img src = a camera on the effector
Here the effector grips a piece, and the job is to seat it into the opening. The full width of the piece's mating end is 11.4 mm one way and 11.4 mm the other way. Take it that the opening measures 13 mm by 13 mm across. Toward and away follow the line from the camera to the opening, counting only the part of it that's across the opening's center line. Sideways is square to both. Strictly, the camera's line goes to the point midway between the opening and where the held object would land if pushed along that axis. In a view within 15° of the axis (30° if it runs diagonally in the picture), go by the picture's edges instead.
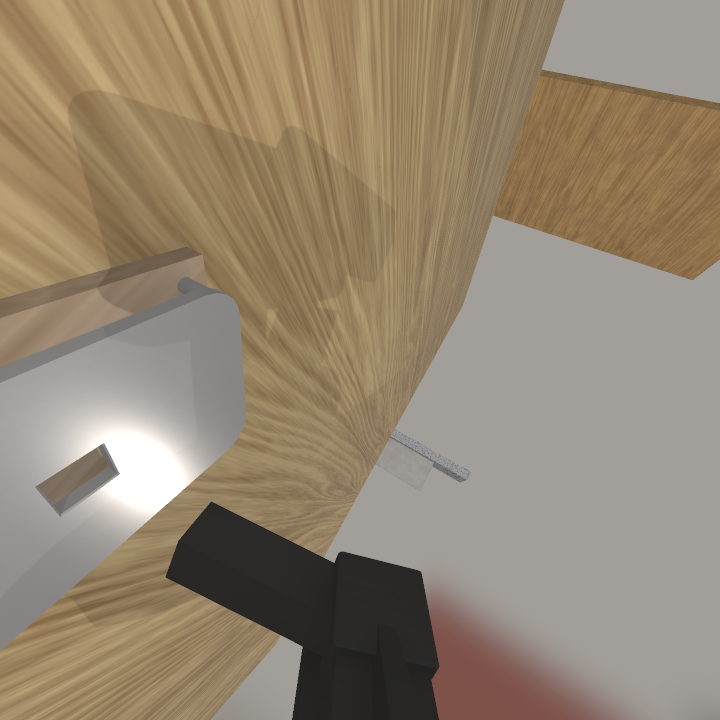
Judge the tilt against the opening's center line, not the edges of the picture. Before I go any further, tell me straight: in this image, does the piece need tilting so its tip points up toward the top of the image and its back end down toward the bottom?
Yes
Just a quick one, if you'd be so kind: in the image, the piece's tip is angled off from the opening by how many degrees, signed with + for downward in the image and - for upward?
+10.7°
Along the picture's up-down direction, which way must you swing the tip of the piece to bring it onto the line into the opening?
Upward
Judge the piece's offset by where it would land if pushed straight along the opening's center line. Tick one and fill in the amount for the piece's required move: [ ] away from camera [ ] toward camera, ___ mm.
Toward camera, 1.0 mm
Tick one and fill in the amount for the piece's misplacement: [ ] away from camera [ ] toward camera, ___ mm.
Away from camera, 1.0 mm
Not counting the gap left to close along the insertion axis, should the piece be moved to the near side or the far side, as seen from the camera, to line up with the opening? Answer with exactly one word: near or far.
near
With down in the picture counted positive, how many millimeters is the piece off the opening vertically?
-4.5 mm
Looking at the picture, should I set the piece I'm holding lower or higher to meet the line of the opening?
lower
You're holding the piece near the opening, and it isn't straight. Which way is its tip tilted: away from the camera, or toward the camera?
toward
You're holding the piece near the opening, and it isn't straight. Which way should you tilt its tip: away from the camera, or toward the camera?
away
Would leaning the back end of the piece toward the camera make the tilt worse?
No
